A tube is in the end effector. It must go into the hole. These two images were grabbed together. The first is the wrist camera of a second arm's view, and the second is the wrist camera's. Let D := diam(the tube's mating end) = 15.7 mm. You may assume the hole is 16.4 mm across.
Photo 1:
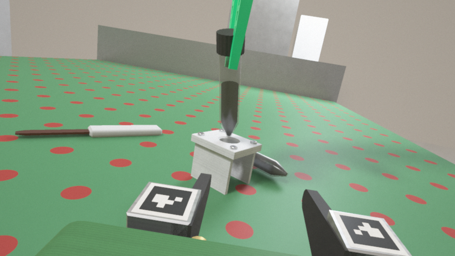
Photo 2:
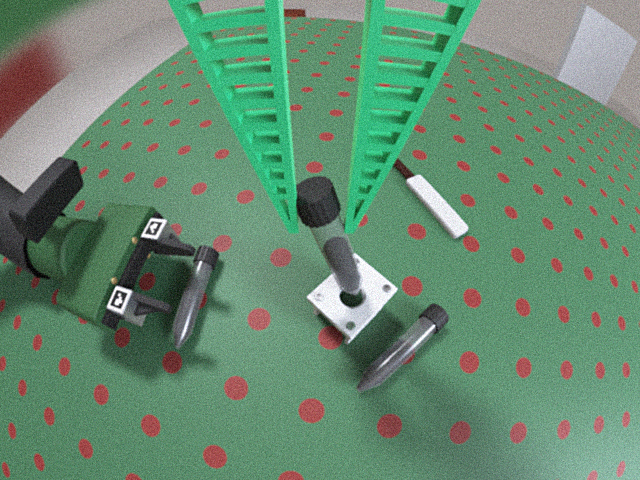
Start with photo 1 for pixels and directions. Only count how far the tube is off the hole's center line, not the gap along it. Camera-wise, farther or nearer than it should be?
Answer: Farther
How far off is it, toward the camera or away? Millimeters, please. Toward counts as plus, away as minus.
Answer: -2 mm
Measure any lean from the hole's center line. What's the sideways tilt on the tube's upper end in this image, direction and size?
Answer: Left, 7°
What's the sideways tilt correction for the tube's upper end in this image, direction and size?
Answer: Right, 7°
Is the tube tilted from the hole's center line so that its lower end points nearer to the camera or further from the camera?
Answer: Further
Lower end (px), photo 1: (228, 135)
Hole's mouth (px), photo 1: (229, 139)
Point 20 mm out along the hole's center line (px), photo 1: (232, 116)
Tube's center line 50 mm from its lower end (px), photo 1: (229, 81)
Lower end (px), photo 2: (355, 292)
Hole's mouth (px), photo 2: (351, 294)
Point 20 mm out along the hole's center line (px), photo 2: (355, 282)
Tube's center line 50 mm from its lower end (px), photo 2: (333, 242)
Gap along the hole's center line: 3 mm
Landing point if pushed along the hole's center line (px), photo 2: (354, 294)
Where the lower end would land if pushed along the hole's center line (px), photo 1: (228, 138)
